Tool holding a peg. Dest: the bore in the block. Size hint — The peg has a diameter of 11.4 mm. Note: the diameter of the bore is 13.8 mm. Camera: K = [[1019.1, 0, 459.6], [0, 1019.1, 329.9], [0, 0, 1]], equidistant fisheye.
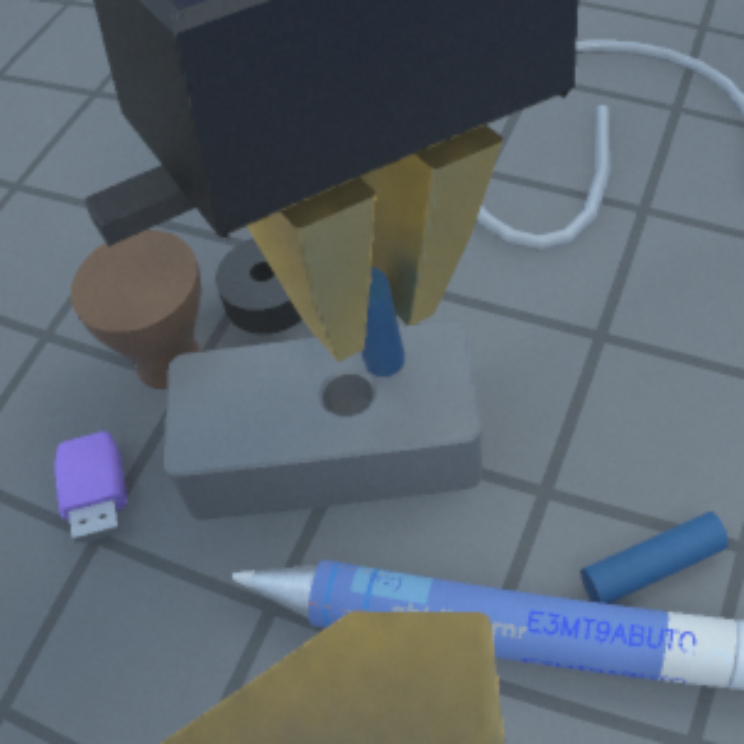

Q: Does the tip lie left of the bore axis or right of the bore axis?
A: right
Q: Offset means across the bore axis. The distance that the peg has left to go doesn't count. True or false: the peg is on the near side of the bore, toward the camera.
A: False
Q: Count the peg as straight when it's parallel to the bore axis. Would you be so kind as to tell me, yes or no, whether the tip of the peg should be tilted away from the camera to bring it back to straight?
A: No
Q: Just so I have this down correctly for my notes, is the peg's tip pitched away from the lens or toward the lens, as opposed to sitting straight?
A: Away
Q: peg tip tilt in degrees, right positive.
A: 3
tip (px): [384, 358]
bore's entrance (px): [347, 392]
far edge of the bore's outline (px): [344, 372]
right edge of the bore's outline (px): [372, 387]
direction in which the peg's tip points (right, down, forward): [0.05, 0.46, 0.89]
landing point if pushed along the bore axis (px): [385, 365]
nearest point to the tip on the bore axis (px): [346, 385]
